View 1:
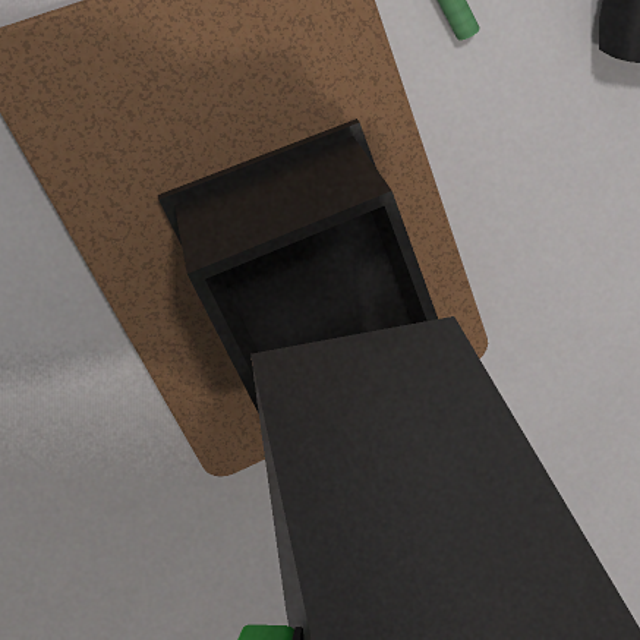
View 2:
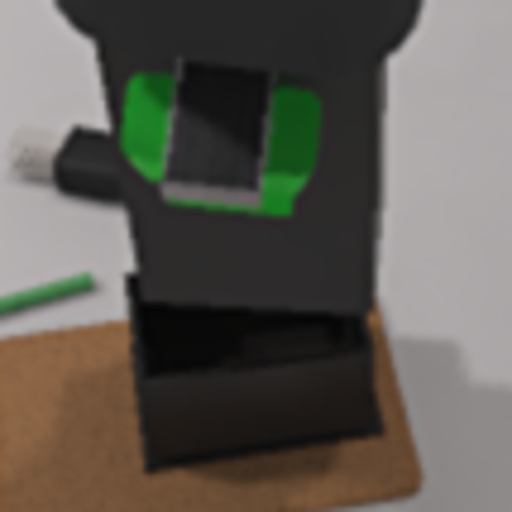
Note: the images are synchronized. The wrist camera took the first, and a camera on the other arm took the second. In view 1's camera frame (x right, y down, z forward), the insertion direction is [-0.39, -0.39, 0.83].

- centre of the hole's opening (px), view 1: [348, 360]
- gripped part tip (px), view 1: [366, 467]
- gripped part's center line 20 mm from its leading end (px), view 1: [397, 558]
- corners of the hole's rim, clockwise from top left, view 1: [204, 279], [384, 205], [466, 426], [315, 499]
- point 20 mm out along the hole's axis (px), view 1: [376, 426]
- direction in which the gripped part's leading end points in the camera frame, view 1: [-0.37, -0.40, 0.84]
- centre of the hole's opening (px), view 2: [246, 311]
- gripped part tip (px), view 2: [266, 255]
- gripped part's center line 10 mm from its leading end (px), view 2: [263, 223]
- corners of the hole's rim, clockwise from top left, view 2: [132, 277], [341, 247], [366, 345], [144, 379]
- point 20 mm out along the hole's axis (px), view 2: [240, 251]
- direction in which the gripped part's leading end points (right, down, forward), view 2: [0.01, 0.60, 0.80]
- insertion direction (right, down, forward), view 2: [0.02, 0.62, 0.78]
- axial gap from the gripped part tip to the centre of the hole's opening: 21.8 mm
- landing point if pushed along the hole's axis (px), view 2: [271, 320]
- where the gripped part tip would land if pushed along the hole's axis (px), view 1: [336, 391]
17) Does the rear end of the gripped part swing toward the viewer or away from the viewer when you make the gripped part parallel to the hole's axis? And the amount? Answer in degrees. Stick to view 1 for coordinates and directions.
0.1° toward
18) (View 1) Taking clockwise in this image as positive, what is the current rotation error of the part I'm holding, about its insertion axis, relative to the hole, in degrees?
+15.0°
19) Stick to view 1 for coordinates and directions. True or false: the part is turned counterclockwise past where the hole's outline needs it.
False
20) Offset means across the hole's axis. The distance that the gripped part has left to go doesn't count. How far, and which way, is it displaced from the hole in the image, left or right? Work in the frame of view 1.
3.7 mm left
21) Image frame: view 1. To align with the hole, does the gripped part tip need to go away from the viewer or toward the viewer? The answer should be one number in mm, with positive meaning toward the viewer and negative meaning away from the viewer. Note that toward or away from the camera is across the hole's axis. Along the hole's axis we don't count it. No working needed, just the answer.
5.1
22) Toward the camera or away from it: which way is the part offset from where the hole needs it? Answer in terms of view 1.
Away
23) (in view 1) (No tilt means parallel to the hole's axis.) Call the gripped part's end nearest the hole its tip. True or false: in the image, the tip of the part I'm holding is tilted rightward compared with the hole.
True
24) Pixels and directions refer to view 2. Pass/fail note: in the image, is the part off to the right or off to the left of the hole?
Off to the right
